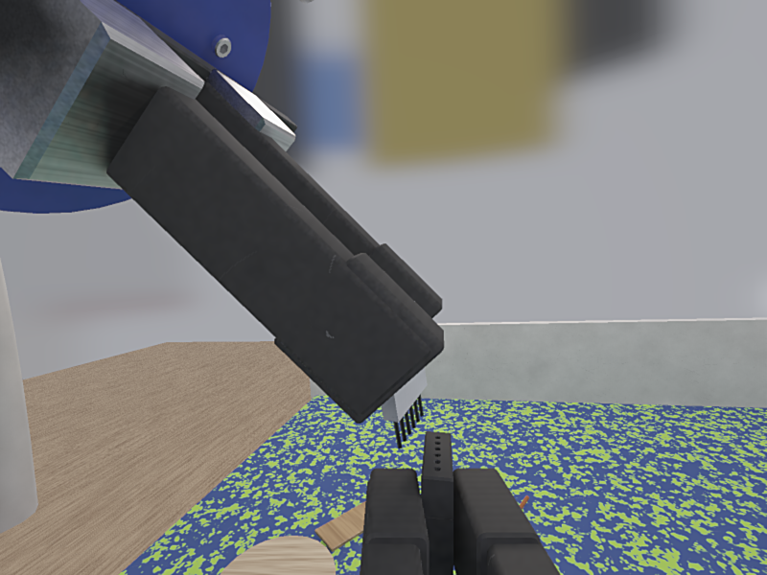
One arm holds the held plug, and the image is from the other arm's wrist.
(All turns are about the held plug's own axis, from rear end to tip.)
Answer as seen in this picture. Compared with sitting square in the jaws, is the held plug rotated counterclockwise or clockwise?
clockwise
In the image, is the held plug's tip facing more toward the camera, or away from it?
away
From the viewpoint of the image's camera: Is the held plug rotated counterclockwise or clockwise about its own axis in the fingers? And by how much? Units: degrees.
clockwise, 19°
